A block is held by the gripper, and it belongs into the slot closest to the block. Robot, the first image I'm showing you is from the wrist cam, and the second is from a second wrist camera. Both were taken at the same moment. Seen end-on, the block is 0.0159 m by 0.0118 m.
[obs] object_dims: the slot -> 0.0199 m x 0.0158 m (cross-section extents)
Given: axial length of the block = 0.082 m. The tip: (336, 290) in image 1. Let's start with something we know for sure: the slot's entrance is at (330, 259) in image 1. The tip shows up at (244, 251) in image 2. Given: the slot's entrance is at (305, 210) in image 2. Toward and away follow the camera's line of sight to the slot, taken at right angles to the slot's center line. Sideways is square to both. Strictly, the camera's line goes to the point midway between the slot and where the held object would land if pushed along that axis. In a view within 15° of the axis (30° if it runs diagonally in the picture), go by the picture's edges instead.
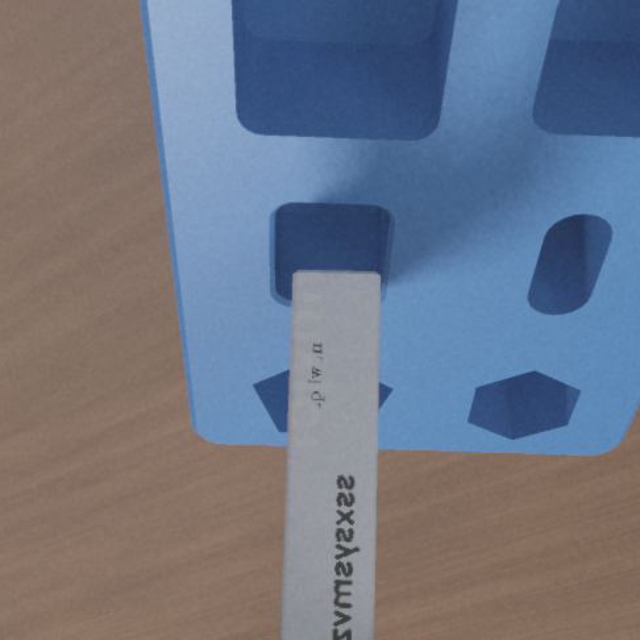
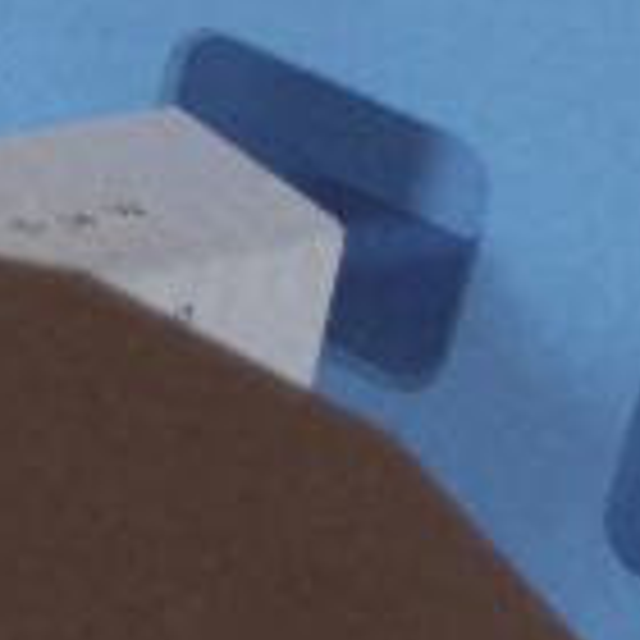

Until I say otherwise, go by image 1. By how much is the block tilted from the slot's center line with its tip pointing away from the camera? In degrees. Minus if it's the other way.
-21
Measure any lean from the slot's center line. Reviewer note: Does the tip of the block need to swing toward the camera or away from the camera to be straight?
The tip needs to swing 21° away from the camera.
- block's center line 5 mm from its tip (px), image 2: (175, 265)
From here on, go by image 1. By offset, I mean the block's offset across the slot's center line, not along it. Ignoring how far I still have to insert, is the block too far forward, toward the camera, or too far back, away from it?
It's too far back.
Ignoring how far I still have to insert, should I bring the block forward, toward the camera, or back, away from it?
I should bring it forward.
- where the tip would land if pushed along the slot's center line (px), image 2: (292, 221)
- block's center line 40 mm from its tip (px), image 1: (329, 575)
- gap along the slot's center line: 5 mm
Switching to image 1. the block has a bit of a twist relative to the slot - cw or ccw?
ccw
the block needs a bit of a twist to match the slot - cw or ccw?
cw
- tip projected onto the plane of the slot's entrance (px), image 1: (337, 262)
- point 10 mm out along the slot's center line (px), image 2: (215, 267)
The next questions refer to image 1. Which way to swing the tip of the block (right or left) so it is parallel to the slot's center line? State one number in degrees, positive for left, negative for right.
1
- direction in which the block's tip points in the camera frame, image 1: [0.03, -0.98, 0.20]
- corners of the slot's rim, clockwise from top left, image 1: (274, 205), (391, 209), (379, 307), (274, 303)
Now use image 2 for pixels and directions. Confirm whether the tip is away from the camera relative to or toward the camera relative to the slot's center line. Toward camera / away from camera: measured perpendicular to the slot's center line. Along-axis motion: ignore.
away
